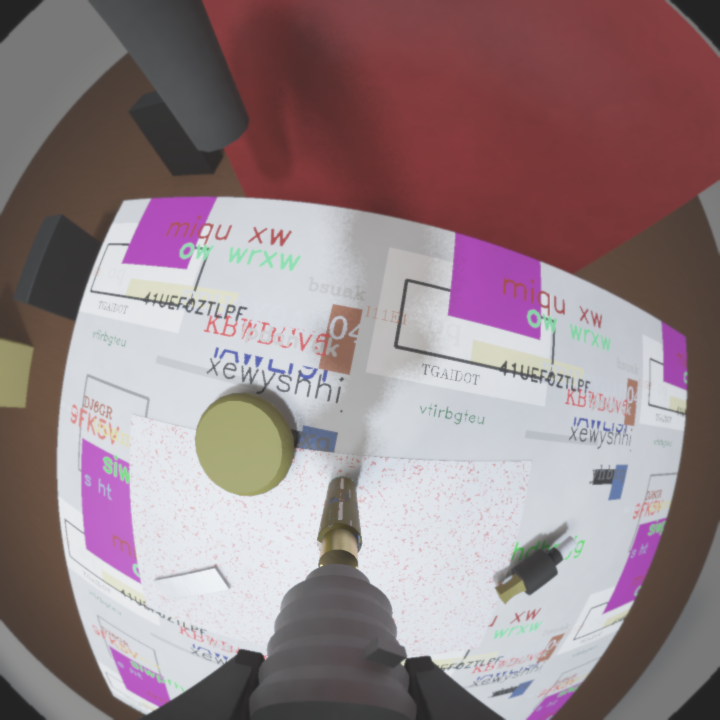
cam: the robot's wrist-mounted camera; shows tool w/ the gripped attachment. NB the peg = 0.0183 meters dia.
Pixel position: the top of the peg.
(338, 565)
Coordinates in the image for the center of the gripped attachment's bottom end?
(337, 589)
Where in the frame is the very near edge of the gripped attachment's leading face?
(338, 563)
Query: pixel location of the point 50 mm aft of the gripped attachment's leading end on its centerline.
(333, 686)
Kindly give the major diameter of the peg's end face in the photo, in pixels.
41 px
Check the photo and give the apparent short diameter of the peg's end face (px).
31 px
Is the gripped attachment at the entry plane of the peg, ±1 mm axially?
No
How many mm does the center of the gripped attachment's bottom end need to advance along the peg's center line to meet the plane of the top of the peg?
19.5 mm
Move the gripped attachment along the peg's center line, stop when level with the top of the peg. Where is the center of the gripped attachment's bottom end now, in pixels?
(338, 565)
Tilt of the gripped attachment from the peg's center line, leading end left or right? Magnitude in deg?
0°
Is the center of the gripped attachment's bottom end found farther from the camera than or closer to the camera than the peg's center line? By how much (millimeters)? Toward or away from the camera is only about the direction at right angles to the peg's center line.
0.0 mm
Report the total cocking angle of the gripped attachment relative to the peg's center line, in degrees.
0°
